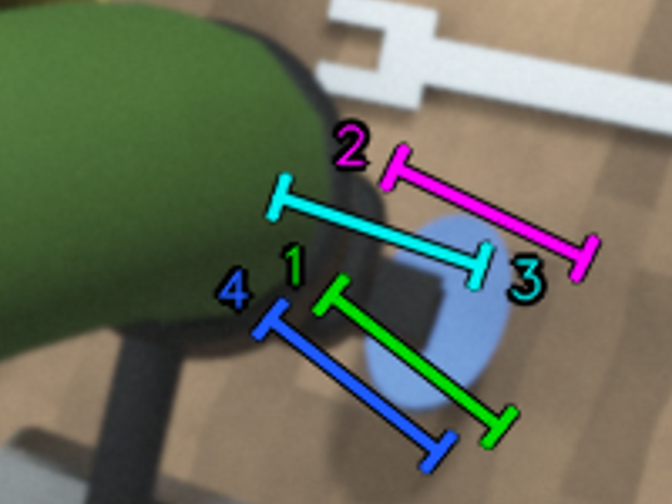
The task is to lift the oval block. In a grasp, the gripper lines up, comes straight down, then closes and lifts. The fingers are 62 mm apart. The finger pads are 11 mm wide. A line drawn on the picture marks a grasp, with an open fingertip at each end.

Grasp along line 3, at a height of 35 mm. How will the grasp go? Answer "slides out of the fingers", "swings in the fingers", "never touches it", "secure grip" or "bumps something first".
bumps something first
